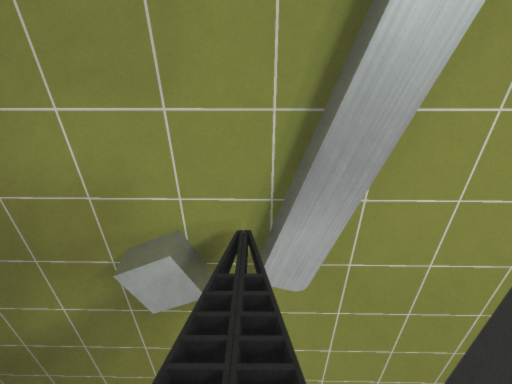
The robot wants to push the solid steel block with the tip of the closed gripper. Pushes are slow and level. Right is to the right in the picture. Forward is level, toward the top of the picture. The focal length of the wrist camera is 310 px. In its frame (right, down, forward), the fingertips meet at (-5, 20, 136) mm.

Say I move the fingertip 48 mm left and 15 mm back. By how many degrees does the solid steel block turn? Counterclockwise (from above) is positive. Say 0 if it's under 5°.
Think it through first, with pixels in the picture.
The push goes from (244, 236) to (141, 258).
In the picture, it goes mostly left.
The center of mass is at (165, 272).
The push's line passes above the center of mass.
Pushing left, above the center of mass, turns it counterclockwise.
Answer: 49

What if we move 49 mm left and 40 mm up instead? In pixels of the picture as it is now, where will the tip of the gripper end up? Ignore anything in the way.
(91, 315)

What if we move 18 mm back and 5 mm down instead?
(245, 257)

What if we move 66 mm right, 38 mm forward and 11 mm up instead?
(435, 178)

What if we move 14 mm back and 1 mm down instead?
(245, 257)
